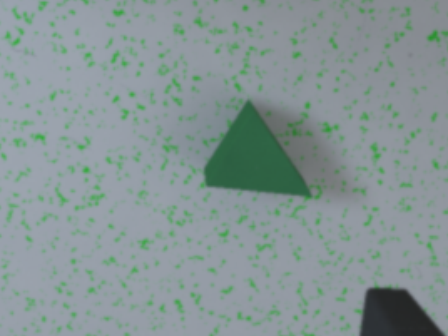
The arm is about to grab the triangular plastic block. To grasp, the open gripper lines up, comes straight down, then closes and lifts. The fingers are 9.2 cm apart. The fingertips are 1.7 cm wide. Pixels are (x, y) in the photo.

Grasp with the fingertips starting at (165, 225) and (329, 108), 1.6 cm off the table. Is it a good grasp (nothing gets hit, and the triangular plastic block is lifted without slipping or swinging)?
Yes
